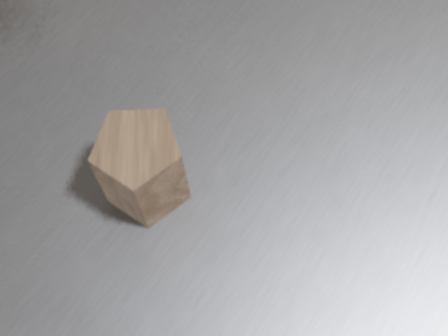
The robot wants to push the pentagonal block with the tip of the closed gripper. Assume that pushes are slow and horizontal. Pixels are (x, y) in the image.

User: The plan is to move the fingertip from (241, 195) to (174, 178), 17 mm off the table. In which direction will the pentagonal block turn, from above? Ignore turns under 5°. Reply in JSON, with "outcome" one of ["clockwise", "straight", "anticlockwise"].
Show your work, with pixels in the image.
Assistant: In the image, it goes mostly left.
The center of mass is at (143, 167). Projected to the push's height, it's at (144, 171).
The push's line passes through the center of mass.
Pushing left, through the center of mass, slides it with almost no turn.
Answer: {"outcome": "straight"}
